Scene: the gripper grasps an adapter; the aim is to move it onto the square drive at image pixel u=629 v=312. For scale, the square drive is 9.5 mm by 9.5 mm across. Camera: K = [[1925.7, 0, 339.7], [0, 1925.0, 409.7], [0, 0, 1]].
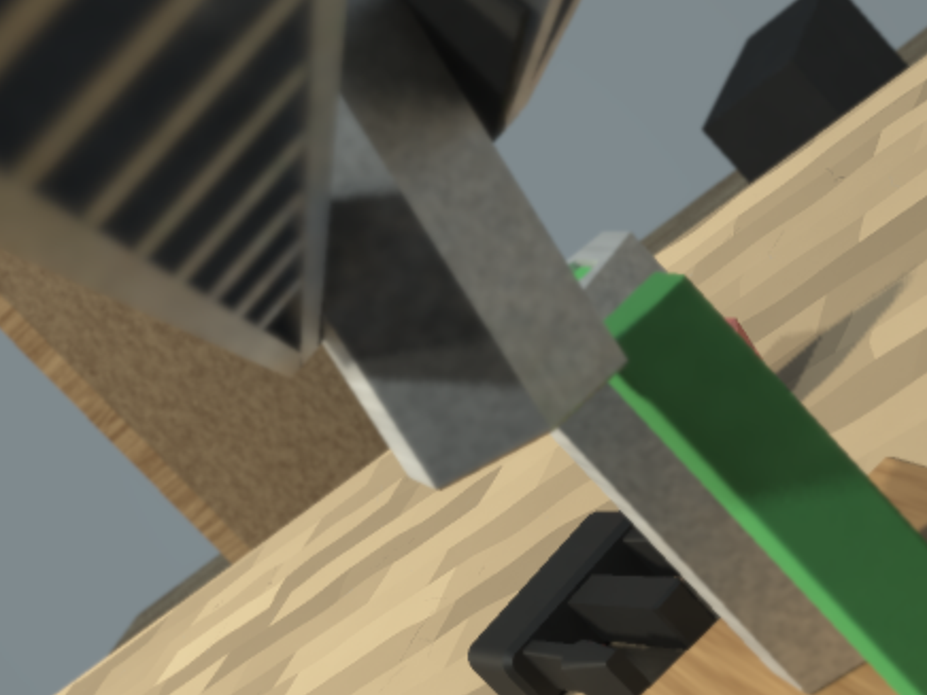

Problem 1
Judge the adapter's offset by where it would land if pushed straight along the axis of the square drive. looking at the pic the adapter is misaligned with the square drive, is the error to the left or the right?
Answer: to the left
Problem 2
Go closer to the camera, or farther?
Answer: Farther.
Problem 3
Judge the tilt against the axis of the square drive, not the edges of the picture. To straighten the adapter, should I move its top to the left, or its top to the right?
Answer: Top to the left
